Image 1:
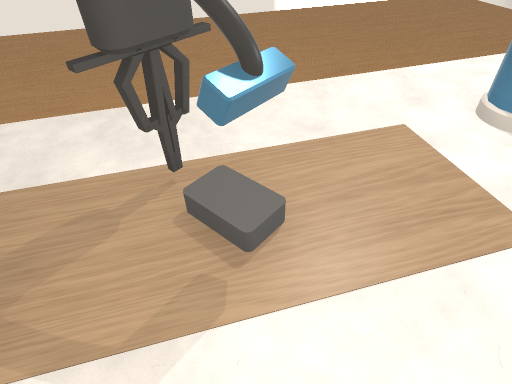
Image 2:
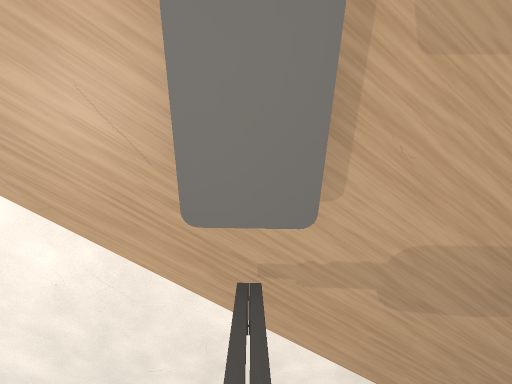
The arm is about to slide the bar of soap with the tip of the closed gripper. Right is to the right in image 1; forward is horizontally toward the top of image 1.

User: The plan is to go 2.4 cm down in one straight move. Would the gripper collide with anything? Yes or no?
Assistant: Yes
